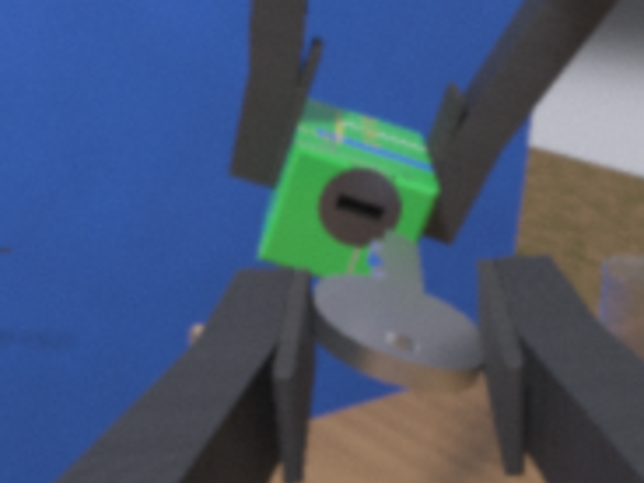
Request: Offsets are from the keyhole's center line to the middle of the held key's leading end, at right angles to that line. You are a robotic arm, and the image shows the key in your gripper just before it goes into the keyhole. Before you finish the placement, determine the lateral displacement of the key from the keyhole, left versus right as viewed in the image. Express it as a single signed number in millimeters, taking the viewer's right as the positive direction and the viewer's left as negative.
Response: +4.2 mm
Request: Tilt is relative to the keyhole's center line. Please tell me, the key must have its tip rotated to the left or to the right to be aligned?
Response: To the left.
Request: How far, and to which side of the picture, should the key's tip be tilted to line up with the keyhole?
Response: 2.1° to the left
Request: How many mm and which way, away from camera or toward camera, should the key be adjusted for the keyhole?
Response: 2.0 mm toward the camera.
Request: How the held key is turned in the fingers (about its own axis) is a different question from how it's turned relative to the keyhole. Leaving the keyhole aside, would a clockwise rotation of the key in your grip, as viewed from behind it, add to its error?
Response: Yes
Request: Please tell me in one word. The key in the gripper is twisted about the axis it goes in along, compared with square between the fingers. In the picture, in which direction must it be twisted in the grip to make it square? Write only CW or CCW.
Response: CCW
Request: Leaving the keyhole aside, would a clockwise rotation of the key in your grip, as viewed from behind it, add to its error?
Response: Yes
